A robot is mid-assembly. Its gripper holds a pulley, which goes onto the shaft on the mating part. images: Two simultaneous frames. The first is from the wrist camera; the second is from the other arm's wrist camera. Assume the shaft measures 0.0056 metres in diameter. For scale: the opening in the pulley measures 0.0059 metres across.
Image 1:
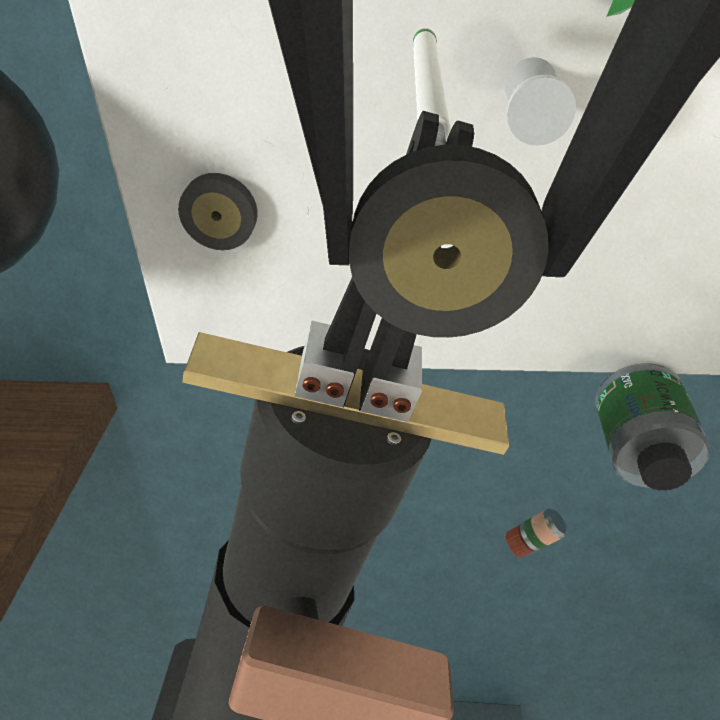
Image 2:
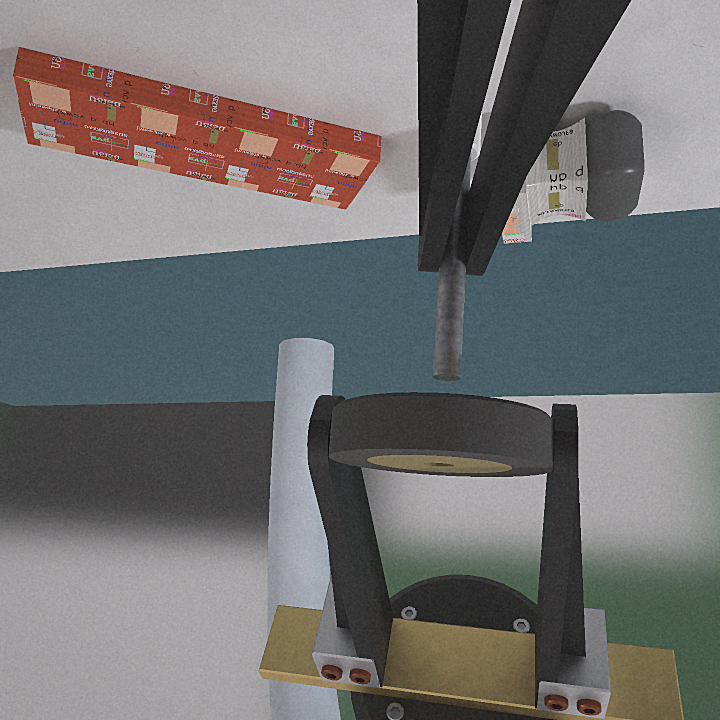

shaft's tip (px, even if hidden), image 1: (443, 207)
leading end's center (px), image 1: (445, 236)
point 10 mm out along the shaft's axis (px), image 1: (445, 228)
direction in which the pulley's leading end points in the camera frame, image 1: [0.06, -0.61, 0.79]
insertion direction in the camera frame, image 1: [0.05, -0.62, 0.78]
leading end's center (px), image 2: (440, 414)
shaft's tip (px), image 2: (446, 377)
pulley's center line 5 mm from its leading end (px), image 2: (439, 440)
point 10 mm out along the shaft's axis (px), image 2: (443, 427)
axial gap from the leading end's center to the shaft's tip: 8 mm
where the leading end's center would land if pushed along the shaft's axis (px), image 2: (443, 373)
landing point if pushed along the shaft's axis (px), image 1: (443, 219)

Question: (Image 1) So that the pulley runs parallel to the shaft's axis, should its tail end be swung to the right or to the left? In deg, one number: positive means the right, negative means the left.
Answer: 1

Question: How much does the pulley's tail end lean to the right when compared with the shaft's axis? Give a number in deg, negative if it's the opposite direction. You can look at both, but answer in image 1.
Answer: -1

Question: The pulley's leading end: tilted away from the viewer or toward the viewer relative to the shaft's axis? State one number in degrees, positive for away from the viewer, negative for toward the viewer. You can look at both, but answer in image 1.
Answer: 1

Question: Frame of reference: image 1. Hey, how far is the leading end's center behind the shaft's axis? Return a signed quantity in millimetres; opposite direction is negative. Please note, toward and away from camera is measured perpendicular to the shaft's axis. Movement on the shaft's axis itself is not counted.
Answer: 3

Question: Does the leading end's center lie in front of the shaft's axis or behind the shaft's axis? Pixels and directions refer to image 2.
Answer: in front

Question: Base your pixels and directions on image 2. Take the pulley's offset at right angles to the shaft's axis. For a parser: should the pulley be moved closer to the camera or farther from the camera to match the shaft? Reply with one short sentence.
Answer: It should be moved farther from the camera.

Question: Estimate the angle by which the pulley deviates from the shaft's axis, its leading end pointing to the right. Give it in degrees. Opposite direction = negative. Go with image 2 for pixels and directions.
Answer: -1
